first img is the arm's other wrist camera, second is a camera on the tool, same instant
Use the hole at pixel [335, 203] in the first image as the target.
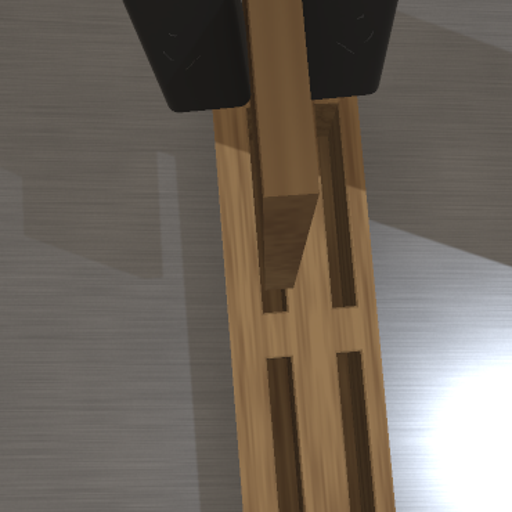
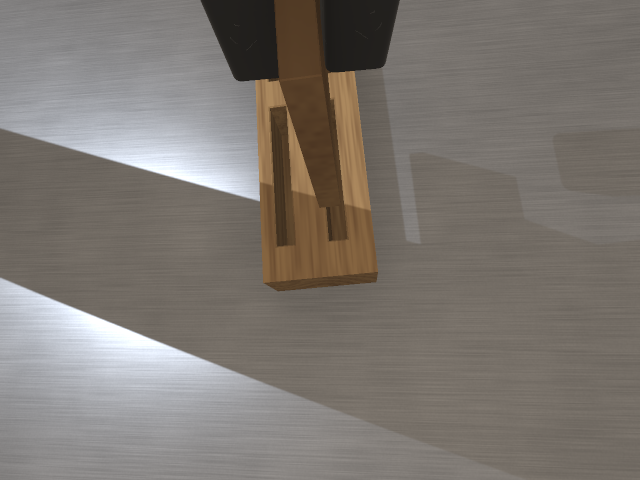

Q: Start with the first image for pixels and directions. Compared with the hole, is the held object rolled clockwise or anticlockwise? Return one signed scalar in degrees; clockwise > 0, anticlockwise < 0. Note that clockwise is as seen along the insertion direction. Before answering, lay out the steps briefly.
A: Across its leading end, its midline runs from (254, 156) to (281, 154)
Matched to the hole, that would run from (254, 156) to (281, 154)
So it's rolled about 0°
Answer: 0
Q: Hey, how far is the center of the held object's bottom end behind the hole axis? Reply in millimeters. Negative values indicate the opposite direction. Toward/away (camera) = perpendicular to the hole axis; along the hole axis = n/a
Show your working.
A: The first image: leading end at (268, 155), hole at (335, 203)
The second image: leading end at (321, 113), hole at (281, 172)
Let g be the gap along the axis, d the offset away from the first image's camera, and s the offset to the right in the first image
s ≈ -19.6 mm
In the first image it looks 2.9 mm out along the axis: 0.33 g + 0.93 d + 0.17 s = 2.9
In the second image it looks 10.3 mm out along the axis: 0.46 g - 0.67 d + 0.58 s = 10.3
Solving: g = 37.5 mm, d = -6.6 mm
Answer: -6.6
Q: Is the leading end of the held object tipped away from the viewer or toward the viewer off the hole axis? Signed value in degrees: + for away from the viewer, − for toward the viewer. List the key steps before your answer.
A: Leading end at (268, 155)
30 mm back along its center line: (268, 79)
If it were straight, that would be at (271, 84)
The difference has a component of 3.9 px away from the viewer
At about 5.8 px/mm, that's 3.9 / 5.8 = 0.7 mm
Its top leans asin(0.7 / 30) = 1° that way, so its leading end points toward the viewer
Answer: -1
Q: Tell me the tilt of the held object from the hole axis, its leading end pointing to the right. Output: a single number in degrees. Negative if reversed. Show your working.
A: Leading end at (268, 155)
30 mm back along its center line: (268, 79)
If it were straight, that would be at (271, 84)
The difference has a component of 4.8 px to the left
At about 6.06 px/mm, that's 4.8 / 6.06 = 0.8 mm
Its top leans asin(0.8 / 30) = 2° that way, so its leading end points to the right
Answer: 2
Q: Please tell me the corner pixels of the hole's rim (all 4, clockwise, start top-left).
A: (314, 103), (338, 102), (356, 305), (332, 307)
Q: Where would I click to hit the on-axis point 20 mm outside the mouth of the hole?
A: (346, 179)
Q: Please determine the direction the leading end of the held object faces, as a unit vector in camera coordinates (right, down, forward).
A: [-0.04, 0.09, 0.99]
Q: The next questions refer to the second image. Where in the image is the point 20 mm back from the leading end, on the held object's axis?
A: (314, 71)
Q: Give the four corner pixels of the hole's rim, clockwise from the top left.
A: (269, 107), (286, 105), (294, 244), (276, 246)
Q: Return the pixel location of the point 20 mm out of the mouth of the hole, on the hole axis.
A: (269, 148)
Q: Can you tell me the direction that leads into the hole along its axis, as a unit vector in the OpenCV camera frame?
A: [0.12, 0.25, 0.96]
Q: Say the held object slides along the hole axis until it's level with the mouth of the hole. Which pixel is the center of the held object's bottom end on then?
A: (332, 167)
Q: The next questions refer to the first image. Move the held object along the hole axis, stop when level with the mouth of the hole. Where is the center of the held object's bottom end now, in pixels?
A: (265, 206)
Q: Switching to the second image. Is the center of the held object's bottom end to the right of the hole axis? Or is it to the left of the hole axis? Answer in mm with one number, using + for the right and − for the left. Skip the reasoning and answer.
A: 19.9
